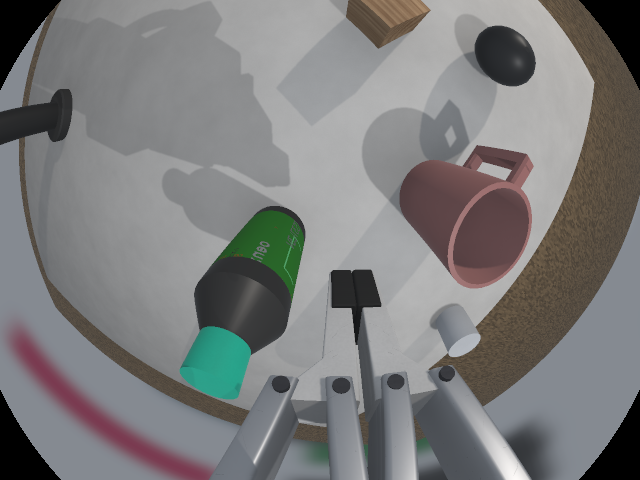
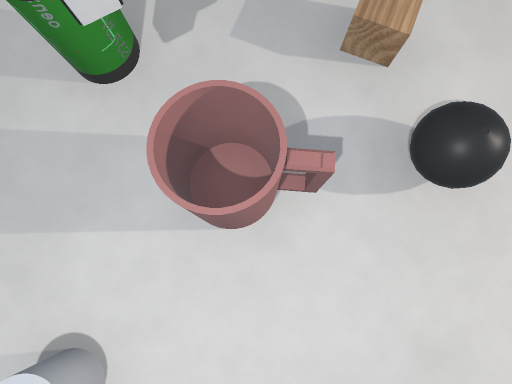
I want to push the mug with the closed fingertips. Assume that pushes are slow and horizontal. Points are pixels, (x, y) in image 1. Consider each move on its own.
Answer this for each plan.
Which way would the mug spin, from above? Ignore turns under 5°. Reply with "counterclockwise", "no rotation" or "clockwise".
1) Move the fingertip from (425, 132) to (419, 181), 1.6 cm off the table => counterclockwise
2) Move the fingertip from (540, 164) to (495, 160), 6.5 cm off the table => counterclockwise
